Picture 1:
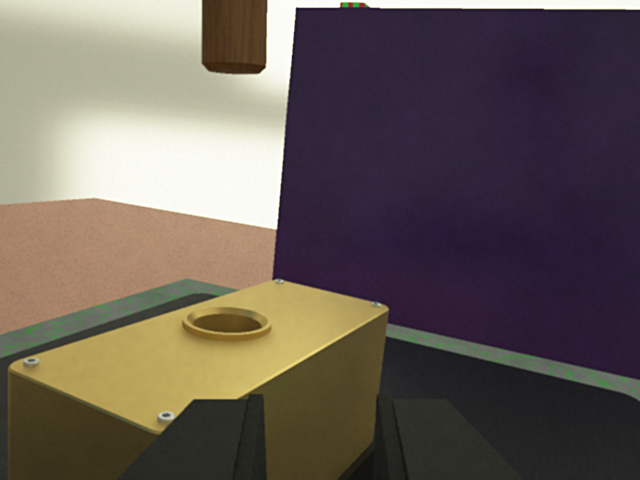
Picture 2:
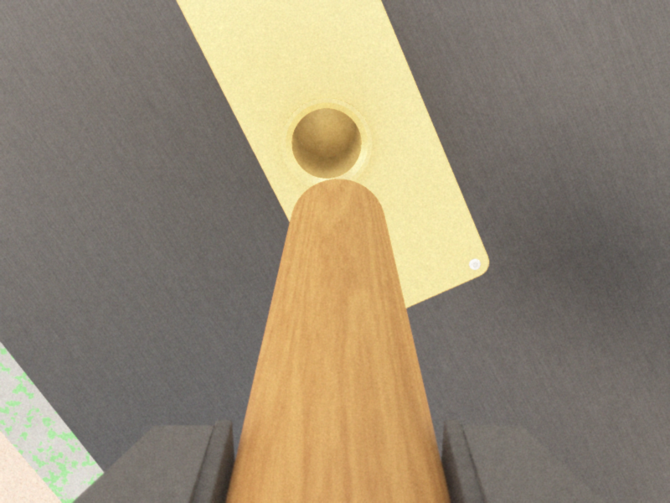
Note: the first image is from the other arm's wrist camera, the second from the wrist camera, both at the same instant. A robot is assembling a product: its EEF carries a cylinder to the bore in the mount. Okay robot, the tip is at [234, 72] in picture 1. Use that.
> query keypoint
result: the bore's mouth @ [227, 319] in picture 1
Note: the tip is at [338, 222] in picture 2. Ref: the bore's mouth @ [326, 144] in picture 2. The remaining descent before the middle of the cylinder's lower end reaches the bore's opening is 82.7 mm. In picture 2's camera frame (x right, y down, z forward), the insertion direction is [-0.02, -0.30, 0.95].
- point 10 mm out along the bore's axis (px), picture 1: [229, 291]
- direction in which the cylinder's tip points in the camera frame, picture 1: [-0.04, 0.98, 0.19]
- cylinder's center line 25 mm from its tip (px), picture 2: [338, 265]
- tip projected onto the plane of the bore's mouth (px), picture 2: [332, 159]
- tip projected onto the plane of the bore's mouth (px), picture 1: [217, 322]
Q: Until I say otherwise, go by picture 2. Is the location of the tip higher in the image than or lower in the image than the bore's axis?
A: lower
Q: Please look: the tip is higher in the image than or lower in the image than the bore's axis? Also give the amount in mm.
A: 5 mm lower
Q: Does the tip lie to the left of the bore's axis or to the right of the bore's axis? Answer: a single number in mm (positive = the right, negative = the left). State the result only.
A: 2
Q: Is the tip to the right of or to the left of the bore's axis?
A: right
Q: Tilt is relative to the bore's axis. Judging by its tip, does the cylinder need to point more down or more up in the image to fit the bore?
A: down
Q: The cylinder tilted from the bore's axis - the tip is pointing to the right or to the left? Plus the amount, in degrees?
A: 1° right
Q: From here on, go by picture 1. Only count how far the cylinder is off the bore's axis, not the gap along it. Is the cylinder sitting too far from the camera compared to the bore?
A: No
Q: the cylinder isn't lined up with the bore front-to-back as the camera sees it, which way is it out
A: forward, toward the camera
